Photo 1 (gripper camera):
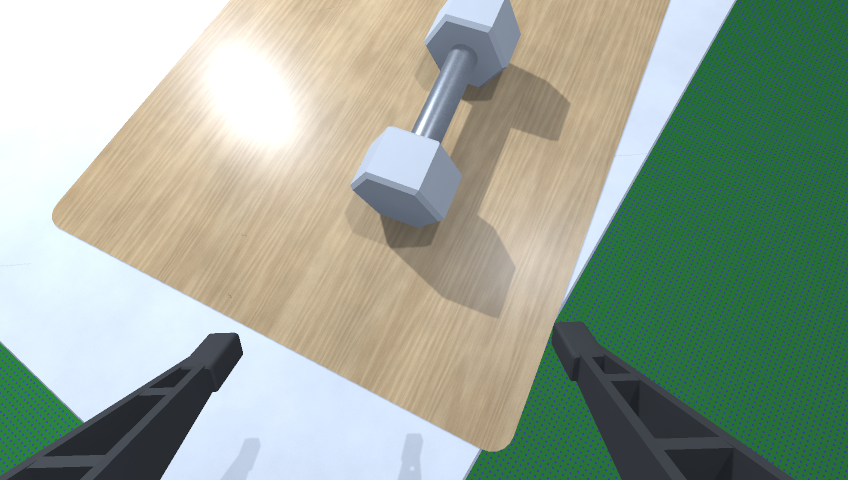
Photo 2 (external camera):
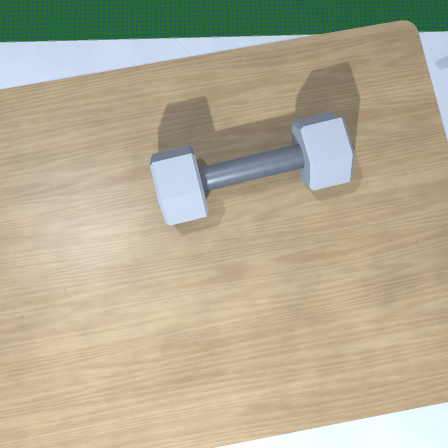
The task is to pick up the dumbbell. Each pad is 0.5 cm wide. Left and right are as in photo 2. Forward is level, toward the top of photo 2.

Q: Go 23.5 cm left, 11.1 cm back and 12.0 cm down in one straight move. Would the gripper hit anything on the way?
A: No.
